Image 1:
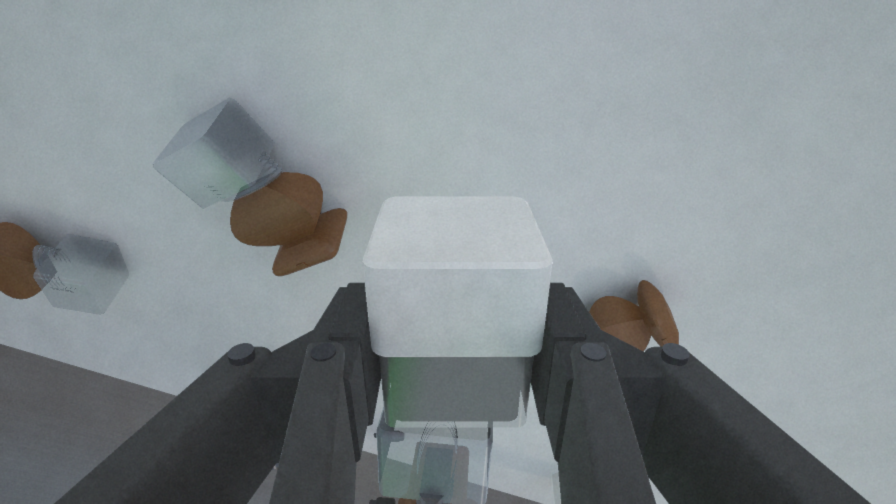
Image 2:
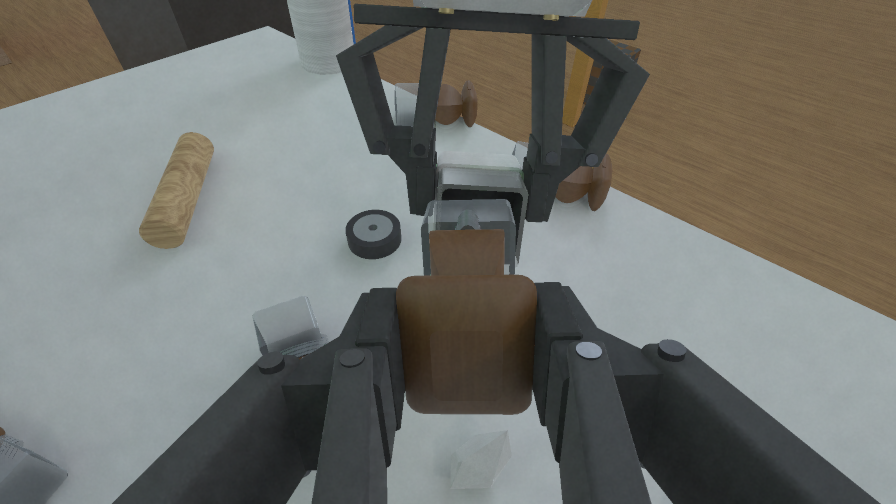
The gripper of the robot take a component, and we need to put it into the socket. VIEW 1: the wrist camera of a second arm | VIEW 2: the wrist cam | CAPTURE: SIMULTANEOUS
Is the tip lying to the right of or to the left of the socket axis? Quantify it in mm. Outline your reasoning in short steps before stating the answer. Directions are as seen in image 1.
Tip at (439, 395), socket at (454, 376)
Gap along the axis ≈ 7.6 mm
Pushed straight in, it lands at (439, 374)
Its miss has a component of 15.4 px to the left
Scale that way ≈ 3.65 px/mm
Offset = 15.4 / 3.65 = 4.2 mm
=> Left, 4.2 mm
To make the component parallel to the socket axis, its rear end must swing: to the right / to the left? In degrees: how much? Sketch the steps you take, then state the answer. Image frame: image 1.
Tip at (439, 395)
30 mm back along its center line: (437, 468)
If it were straight, that would be at (440, 465)
The difference has a component of 3.4 px to the left
At about 3.2 px/mm, that's 3.4 / 3.2 = 1.1 mm
Its rear end leans asin(1.1 / 30) = 2° that way, so its tip points to the right
=> Right, 2 deg
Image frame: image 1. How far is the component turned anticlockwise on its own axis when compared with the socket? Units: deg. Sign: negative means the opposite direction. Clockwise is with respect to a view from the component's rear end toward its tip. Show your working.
Across its tip, its midline runs from (389, 390) to (490, 399)
Matched to the socket, that would run from (388, 393) to (490, 396)
So it's rolled about 5° anticlockwise
=> +5
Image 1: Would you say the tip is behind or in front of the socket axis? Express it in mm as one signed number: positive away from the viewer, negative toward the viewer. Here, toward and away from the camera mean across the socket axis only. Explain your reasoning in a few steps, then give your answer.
Image 1: tip at (439, 395), socket at (454, 376)
Image 2: tip at (469, 236), socket at (479, 228)
Let g be the gap along the axis, d the offset away from image 1's camera, and s the offset to the right in image 1
s ≈ -4.2 mm
In image 1 it looks 5.2 mm out along the axis: 0.73 g - 0.68 d - 0.02 s = 5.2
In image 2 it looks 2.9 mm out along the axis: 0.4 g + 0.9 d + 0.18 s = 2.9
Solving: g = 7.6 mm, d = 0.7 mm
=> +0.7
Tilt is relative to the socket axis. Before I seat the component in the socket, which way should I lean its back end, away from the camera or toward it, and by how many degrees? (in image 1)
Away from the camera, by 2 degrees.
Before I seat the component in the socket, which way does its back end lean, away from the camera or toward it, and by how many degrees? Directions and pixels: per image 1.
Toward the camera, by 2 degrees.
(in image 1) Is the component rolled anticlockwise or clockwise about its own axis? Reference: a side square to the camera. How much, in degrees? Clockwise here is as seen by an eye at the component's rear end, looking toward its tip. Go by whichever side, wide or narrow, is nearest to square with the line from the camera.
Anticlockwise, 5 deg
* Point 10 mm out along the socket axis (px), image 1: (454, 403)
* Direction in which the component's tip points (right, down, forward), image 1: [0.03, -0.90, -0.43]
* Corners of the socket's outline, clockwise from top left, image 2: (442, 188), (523, 192), (514, 264), (438, 260)
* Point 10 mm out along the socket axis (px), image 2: (480, 238)
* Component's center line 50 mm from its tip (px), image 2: (468, 305)
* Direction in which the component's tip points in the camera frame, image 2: [0.05, -0.41, 0.91]
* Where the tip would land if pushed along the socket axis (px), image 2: (468, 228)
